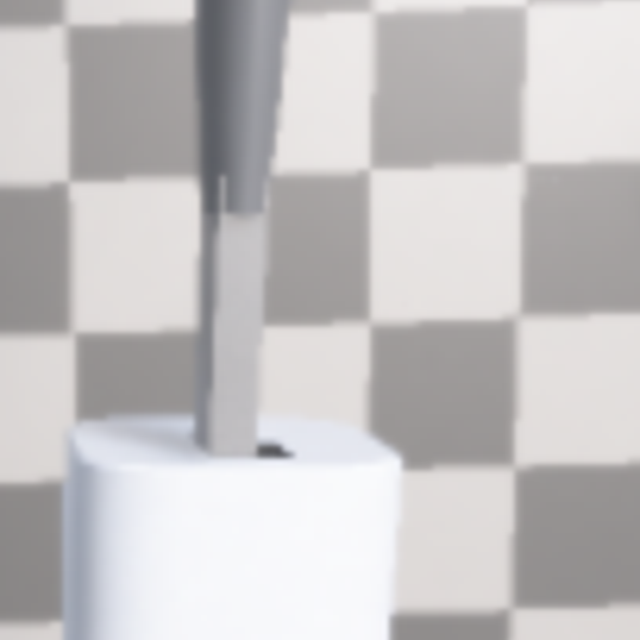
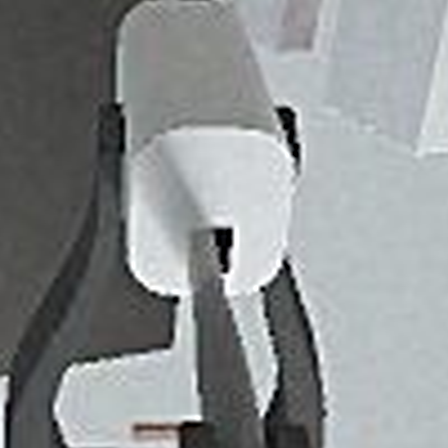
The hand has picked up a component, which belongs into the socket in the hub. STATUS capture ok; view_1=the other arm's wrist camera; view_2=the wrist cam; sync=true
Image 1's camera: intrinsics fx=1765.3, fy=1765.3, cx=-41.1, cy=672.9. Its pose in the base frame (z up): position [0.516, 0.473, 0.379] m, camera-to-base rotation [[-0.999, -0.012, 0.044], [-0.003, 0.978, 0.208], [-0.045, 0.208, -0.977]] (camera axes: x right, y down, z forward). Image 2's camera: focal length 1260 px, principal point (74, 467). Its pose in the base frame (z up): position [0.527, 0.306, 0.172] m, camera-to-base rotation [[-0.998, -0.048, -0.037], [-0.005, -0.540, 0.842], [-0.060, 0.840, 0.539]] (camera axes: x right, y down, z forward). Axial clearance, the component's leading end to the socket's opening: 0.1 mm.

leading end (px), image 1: (223, 449)
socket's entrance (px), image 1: (262, 450)
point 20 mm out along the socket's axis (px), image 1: (275, 171)
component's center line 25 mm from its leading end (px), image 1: (238, 95)
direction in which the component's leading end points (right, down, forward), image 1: [0.00, 0.96, 0.27]
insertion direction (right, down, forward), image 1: [0.00, 0.96, 0.27]
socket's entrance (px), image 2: (219, 249)
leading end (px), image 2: (200, 251)
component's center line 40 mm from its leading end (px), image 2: (226, 396)
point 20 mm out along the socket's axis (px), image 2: (232, 315)
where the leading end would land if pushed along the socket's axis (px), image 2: (199, 250)
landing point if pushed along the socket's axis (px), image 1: (223, 451)
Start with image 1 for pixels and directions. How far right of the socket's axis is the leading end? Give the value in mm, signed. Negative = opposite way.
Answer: -2.8
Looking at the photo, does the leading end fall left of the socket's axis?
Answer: yes
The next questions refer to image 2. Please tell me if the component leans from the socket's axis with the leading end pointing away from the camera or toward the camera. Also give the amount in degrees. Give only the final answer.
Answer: 0.0°
